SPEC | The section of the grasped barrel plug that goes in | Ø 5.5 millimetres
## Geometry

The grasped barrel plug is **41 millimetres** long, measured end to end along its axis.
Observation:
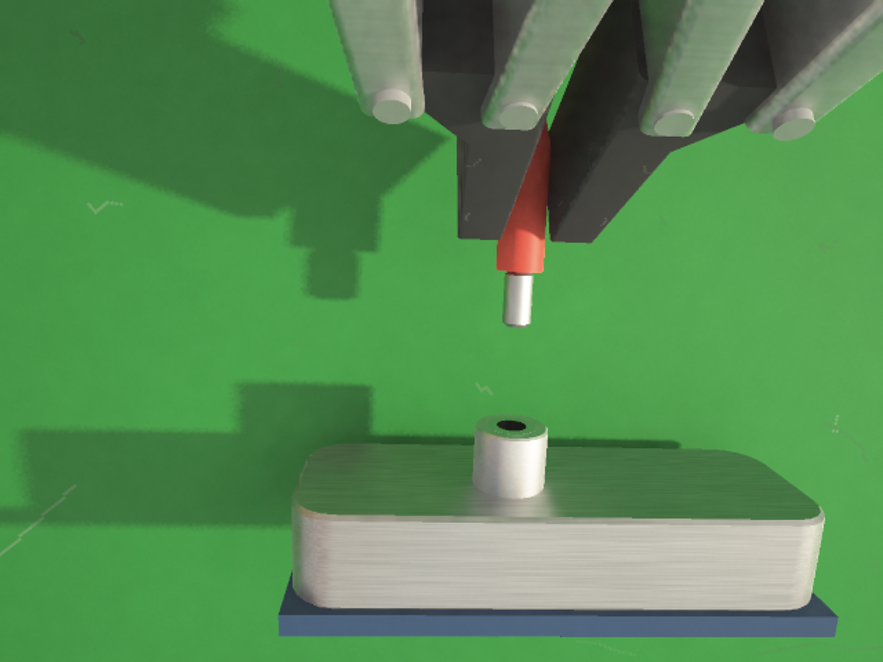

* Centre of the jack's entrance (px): (511, 425)
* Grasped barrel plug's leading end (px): (515, 326)
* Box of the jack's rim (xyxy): [496, 420, 526, 431]
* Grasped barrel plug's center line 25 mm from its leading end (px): (523, 196)
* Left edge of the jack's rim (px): (496, 424)
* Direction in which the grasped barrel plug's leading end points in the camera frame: [-0.03, 0.98, 0.18]
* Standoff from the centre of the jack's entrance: 19.5 mm
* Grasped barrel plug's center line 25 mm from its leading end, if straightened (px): (524, 196)
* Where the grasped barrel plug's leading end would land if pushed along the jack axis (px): (509, 420)
